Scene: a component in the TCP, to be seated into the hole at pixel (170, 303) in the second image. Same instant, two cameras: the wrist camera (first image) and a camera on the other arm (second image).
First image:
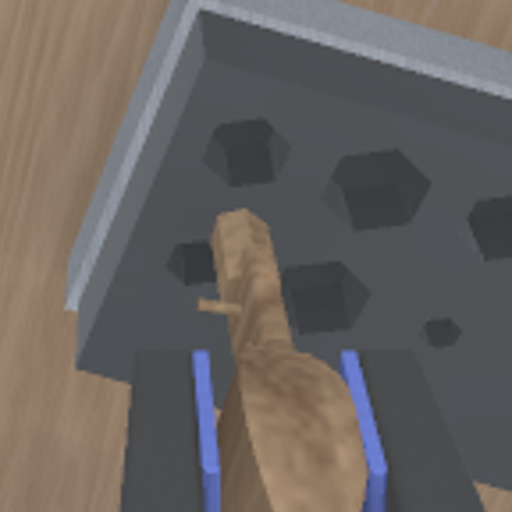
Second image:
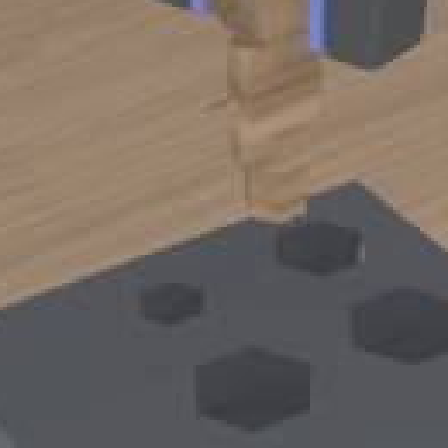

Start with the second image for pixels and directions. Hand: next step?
Tilt the component's back end 2 degrees further from the camera, pivoting on its tip. Roll it 7 degrees clockwise, as seen from its back end. Move the component 15 mm to the left and 8 mm nearer to the camera. Then guide it straight in.
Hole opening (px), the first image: [195, 263]
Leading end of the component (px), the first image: [238, 229]
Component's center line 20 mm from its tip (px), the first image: [258, 332]
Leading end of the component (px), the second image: [275, 206]
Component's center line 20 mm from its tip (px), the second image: [276, 78]
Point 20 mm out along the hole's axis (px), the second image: [161, 176]
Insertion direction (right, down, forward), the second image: [0.01, 0.75, 0.66]
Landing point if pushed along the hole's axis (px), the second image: [277, 264]
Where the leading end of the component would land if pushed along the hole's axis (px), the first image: [232, 188]
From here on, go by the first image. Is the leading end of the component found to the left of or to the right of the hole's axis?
Right
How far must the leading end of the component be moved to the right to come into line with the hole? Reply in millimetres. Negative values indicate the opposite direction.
-7
